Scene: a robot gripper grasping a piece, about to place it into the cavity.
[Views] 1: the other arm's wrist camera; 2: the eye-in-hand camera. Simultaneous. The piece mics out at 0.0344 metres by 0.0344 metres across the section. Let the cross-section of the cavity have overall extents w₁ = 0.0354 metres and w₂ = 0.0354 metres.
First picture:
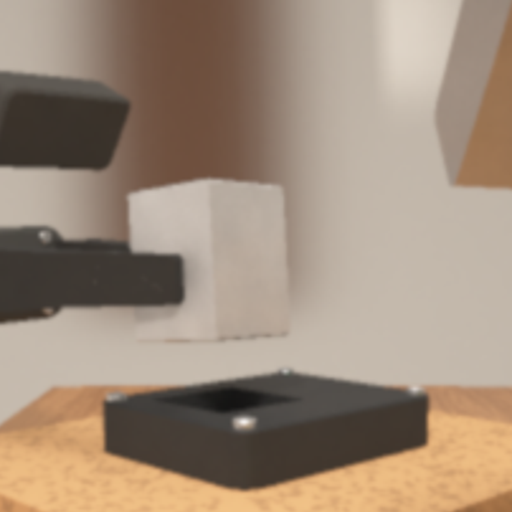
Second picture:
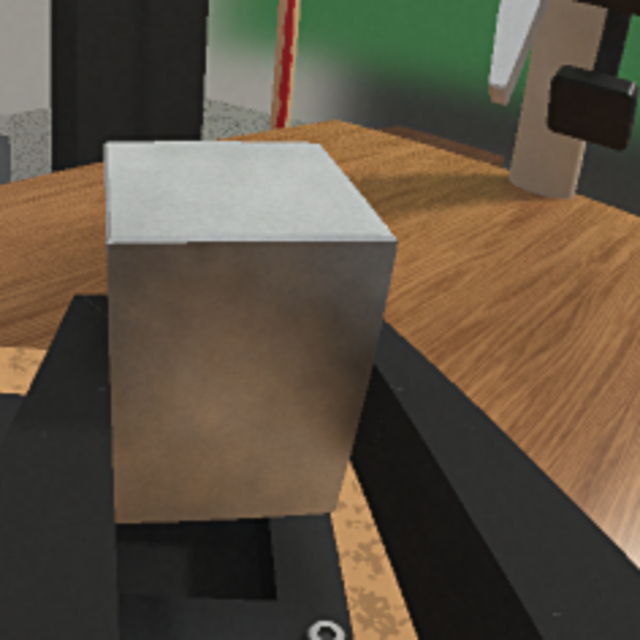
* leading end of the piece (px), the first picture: [213, 338]
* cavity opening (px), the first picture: [227, 399]
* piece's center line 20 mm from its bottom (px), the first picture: [210, 275]
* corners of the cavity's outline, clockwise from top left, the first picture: [150, 399], [231, 386], [305, 399], [222, 414]
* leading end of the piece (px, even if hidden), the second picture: [212, 445]
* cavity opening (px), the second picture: [177, 524]
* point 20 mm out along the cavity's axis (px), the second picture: [185, 440]
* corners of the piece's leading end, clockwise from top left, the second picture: [112, 388], [287, 383], [329, 512], [116, 523]
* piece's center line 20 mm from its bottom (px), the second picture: [221, 349]
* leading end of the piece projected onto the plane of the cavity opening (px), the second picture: [202, 529]
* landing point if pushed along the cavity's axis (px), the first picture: [214, 400]

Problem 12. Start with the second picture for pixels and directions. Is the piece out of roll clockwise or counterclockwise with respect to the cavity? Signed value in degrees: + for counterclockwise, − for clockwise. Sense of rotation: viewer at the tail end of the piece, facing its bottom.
6.4

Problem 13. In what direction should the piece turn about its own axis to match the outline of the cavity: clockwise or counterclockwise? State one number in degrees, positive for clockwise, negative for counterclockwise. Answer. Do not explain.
6.4

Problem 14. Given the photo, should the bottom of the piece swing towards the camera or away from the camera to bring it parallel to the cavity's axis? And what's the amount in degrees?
4.7° towards

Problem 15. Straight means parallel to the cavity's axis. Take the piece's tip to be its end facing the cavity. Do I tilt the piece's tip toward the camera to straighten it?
Yes.

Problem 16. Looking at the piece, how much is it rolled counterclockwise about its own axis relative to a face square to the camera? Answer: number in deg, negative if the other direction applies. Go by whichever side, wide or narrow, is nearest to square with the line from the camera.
11.0
